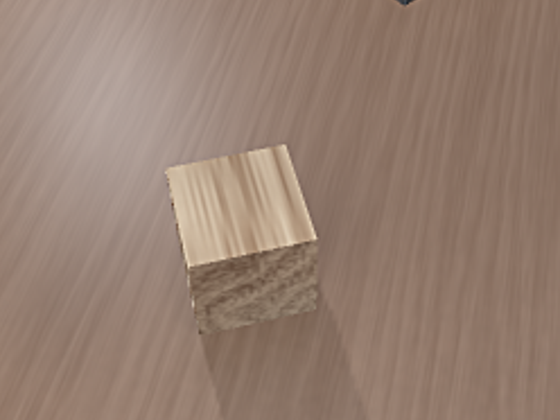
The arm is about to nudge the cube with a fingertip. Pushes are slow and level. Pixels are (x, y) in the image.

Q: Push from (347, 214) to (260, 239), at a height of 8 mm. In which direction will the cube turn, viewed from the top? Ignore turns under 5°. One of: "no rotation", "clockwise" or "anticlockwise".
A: anticlockwise
